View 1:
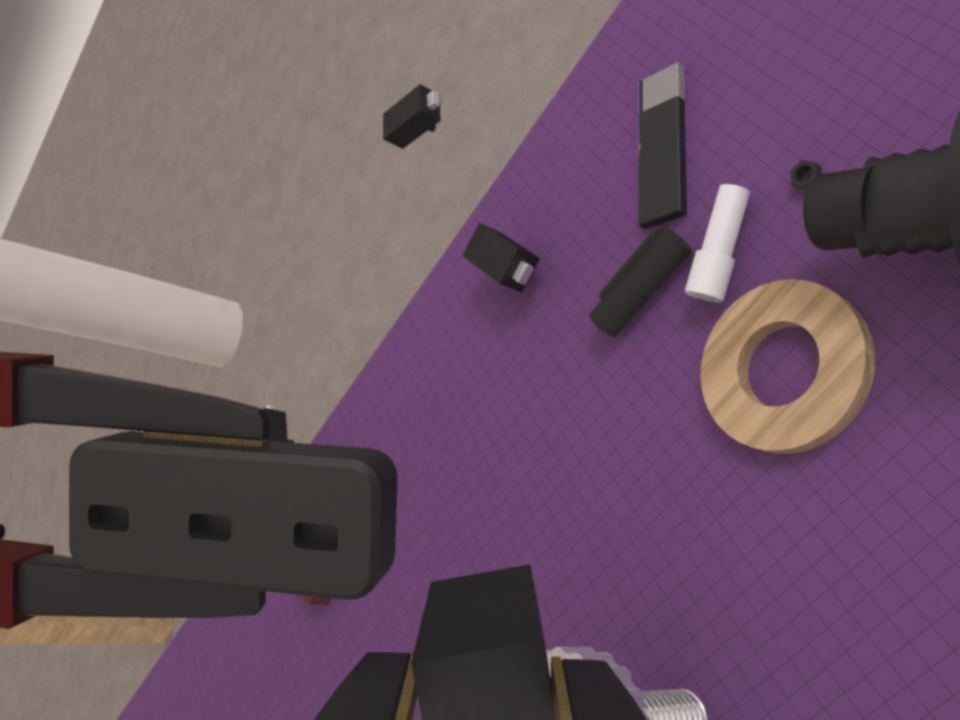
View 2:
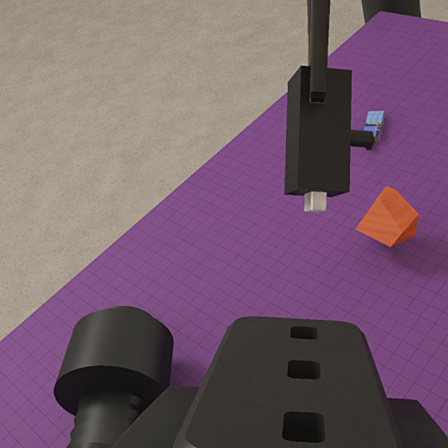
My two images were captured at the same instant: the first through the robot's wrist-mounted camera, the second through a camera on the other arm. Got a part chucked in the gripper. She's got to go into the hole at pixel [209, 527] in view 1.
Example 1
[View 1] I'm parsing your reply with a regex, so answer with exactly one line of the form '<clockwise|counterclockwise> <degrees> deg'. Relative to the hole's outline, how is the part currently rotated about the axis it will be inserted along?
counterclockwise 13 deg

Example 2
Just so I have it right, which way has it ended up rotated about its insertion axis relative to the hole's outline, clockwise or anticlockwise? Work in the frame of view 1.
Anticlockwise

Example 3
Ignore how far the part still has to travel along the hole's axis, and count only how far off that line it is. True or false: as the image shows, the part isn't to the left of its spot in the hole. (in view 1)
True

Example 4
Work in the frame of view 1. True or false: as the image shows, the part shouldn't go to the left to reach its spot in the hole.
False

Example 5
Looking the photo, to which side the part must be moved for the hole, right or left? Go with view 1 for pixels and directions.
Left

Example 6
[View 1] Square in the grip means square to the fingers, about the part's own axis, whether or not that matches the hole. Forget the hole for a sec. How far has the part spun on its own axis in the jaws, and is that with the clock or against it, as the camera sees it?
12 degrees against the clock

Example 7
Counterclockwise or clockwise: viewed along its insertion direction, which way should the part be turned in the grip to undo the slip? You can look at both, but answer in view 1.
It should be turned clockwise in the grip.

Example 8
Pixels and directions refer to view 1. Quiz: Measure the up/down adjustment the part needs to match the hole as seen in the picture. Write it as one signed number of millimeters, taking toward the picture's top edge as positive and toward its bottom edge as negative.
+4.9 mm

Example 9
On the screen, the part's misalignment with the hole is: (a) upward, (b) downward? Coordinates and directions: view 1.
(b) downward

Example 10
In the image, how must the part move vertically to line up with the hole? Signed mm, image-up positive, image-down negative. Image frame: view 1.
+4.9 mm

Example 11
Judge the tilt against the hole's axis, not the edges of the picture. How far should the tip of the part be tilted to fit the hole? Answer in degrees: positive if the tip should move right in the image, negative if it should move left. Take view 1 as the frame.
+8°

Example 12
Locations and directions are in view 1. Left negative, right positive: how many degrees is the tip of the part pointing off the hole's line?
-8°
